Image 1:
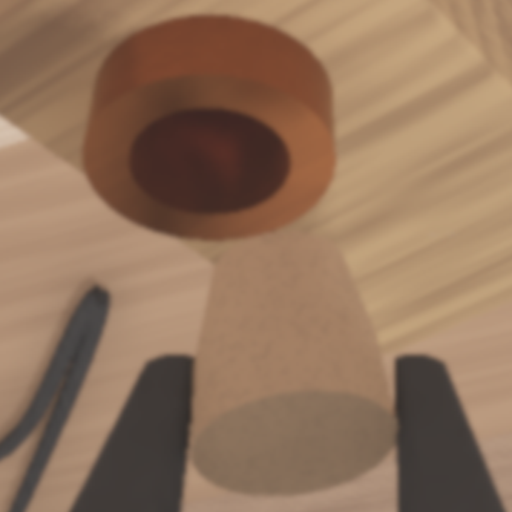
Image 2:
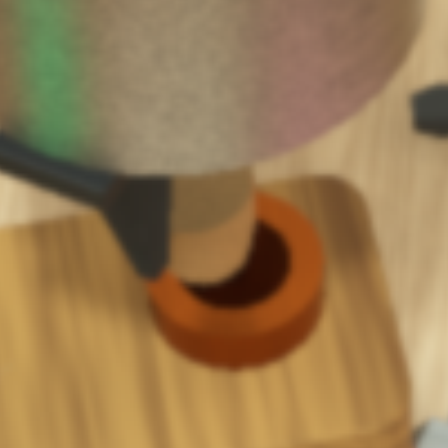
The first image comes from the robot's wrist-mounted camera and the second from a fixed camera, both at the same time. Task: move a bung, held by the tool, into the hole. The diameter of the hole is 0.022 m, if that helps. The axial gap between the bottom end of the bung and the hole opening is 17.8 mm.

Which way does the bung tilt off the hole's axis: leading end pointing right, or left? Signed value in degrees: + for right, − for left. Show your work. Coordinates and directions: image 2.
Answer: Leading end at [204, 244]
20 mm back along its center line: [192, 186]
If it were straight, that would be at [197, 179]
The difference has a component of 5.4 px left
At about 5.61 px/mm, that's 5.4 / 5.61 = 1.0 mm
Its back end leans asin(1.0 / 20) = 3° that way, so its leading end points right
Answer: 3

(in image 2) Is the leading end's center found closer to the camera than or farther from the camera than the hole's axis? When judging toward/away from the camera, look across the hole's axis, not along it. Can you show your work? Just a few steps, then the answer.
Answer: Image 2: leading end at [204, 244], hole at [233, 262]
Image 1: leading end at [279, 273], hole at [210, 163]
Let g be the gap along the axis, d the offset away from image 2's camera, and s the offset to the right in image 2
s ≈ -5.2 mm
In image 2 it looks 3.7 mm out along the axis: 0.58 g + 0.82 d + 0.01 s = 3.7
In image 1 it looks 9.5 mm across the axis (right is positive): -0.78 d - 0.63 s = 9.5
Solving: g = 17.8 mm, d = -8.0 mm
Answer: Closer

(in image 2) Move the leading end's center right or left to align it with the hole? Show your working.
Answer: Leading end at [204, 244], hole at [233, 262]
Gap along the axis ≈ 17.8 mm
Pushed straight in, it lands at [210, 299]
Its miss has a component of 27.5 px left
Scale that way ≈ 5.3 px/mm
Offset = 27.5 / 5.3 = 5.2 mm
Answer: Right

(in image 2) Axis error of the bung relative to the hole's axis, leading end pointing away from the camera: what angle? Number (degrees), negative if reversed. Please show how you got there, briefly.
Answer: Leading end at [204, 244]
20 mm back along its center line: [192, 186]
If it were straight, that would be at [197, 179]
The difference has a component of 6.4 px closer to the camera
At about 4.5 px/mm, that's 6.4 / 4.5 = 1.4 mm
Its back end leans asin(1.4 / 20) = 4° that way, so its leading end points farther from the camera
Answer: 4
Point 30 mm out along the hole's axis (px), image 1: [195, 365]
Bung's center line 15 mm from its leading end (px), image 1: [290, 384]
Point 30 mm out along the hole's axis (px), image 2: [224, 167]
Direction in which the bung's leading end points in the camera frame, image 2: [0.10, 0.58, 0.81]
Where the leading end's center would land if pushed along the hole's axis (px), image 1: [280, 162]

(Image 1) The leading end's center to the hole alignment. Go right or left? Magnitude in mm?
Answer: 9.5 mm left

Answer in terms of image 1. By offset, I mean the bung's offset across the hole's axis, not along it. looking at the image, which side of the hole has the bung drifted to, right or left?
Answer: right
